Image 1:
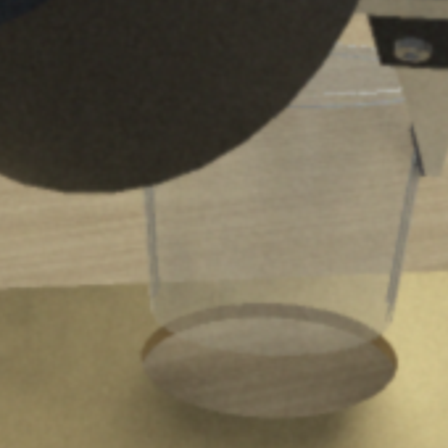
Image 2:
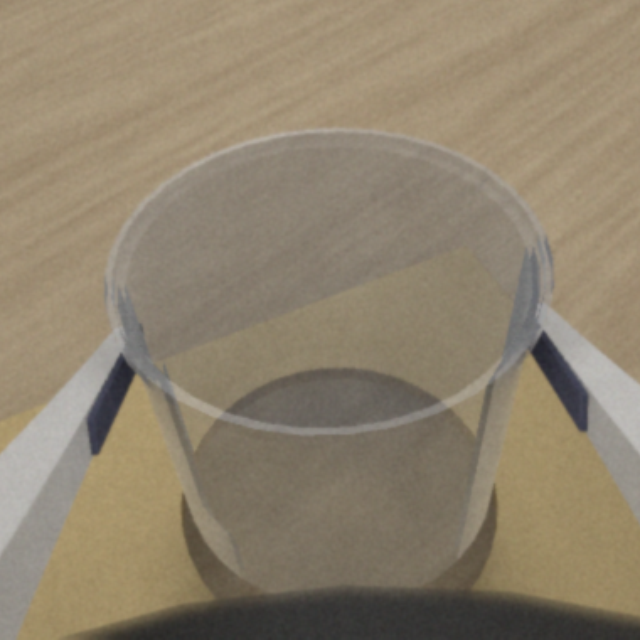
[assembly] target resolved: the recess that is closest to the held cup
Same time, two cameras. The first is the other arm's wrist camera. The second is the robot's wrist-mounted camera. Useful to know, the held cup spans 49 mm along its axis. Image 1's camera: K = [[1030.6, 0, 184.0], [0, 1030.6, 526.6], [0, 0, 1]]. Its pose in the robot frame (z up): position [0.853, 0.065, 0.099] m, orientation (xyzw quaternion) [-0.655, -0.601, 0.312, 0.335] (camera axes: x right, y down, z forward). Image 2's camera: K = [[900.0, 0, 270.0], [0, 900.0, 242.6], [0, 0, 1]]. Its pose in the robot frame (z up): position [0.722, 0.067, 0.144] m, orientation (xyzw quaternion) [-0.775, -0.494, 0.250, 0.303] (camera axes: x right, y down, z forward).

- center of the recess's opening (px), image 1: [268, 354]
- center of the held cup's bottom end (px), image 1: [271, 306]
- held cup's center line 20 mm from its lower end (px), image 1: [276, 215]
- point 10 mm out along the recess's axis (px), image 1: [270, 313]
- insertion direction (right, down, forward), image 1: [0.01, 0.81, 0.58]
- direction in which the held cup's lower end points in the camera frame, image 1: [-0.01, 0.84, 0.55]
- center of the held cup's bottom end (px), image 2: [336, 461]
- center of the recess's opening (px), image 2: [336, 492]
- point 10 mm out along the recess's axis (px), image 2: [334, 462]
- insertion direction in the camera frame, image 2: [0.09, 0.72, 0.69]
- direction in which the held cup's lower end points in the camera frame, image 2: [0.08, 0.75, 0.66]
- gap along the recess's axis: 12 mm
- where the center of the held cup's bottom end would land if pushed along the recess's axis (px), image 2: [339, 498]
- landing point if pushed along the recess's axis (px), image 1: [268, 357]

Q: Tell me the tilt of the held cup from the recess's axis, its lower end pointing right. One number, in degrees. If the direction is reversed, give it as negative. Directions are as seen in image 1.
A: -0.8

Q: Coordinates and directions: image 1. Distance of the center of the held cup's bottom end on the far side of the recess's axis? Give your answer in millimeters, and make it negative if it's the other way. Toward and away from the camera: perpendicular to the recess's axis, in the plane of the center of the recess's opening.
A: -1

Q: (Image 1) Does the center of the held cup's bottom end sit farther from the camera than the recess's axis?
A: no

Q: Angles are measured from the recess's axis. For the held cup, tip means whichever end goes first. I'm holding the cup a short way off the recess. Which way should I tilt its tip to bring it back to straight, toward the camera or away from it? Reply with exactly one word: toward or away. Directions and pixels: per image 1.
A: away

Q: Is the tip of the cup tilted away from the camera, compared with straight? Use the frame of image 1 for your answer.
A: No
